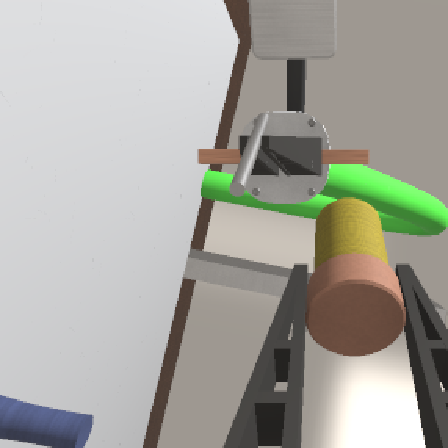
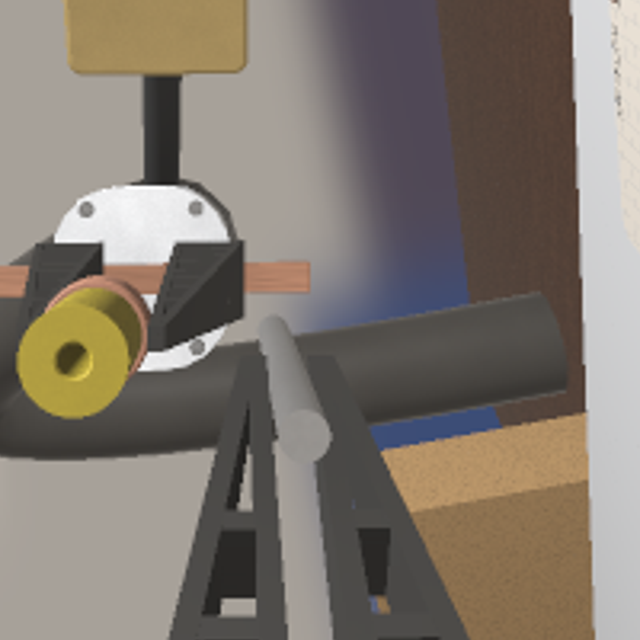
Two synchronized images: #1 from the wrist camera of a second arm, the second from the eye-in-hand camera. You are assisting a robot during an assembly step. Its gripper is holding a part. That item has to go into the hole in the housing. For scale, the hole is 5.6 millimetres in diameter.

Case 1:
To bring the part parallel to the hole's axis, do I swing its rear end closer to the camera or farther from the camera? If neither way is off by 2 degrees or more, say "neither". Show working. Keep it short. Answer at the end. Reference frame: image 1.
Leading end at (237, 189)
50 mm back along its center line: (259, 128)
If it were straight, that would be at (258, 128)
The difference has a component of 0.2 px farther from the camera
At about 2.34 px/mm, that's 0.2 / 2.34 = 0.1 mm
Its rear end leans asin(0.1 / 50) = 0° that way
Final answer: neither
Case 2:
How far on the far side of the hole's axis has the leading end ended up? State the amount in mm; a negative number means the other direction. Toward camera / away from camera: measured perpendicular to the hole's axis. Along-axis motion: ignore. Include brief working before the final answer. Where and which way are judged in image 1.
Image 1: leading end at (237, 189), hole at (348, 226)
Image 2: leading end at (273, 330), hole at (73, 361)
Let g be the gap along the axis, d the offset away from image 1's camera, and s the offset to the right in image 1
s ≈ -33.3 mm
In image 1 it looks 13.3 mm out along the axis: 0.55 g - 0.81 d - 0.19 s = 13.3
In image 2 it looks -22.8 mm out along the axis: 0.23 g + 0.65 d + 0.73 s = -22.8
Solving: g = 10.6 mm, d = -1.4 mm
Final answer: -1.4
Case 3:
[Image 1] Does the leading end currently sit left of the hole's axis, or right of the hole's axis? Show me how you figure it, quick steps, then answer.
Leading end at (237, 189), hole at (348, 226)
Gap along the axis ≈ 10.4 mm
Pushed straight in, it lands at (230, 207)
Its miss has a component of 118.6 px left
Scale that way ≈ 3.56 px/mm
Offset = 118.6 / 3.56 = 33.3 mm
Final answer: left
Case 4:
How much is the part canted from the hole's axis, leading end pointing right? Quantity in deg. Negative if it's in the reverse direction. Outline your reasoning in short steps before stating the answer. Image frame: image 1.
Leading end at (237, 189)
50 mm back along its center line: (259, 128)
If it were straight, that would be at (258, 128)
The difference has a component of 1.1 px right
At about 2.54 px/mm, that's 1.1 / 2.54 = 0.4 mm
Its rear end leans asin(0.4 / 50) = 0° that way
Final answer: 0
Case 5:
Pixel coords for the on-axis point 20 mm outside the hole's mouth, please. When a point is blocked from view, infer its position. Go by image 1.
(345, 191)
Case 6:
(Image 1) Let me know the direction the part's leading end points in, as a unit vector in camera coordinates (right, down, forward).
[-0.01, 0.41, -0.91]
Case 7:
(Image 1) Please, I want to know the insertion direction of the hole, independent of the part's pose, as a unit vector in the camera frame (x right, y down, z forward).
[0.00, 0.41, -0.91]
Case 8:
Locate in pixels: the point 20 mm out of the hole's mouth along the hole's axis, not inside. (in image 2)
(52, 386)
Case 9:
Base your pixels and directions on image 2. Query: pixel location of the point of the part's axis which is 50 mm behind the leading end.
(295, 405)
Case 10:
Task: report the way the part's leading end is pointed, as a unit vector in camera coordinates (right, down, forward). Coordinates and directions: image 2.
[0.00, 0.06, 1.00]
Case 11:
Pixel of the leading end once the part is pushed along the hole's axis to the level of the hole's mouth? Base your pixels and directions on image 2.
(269, 321)
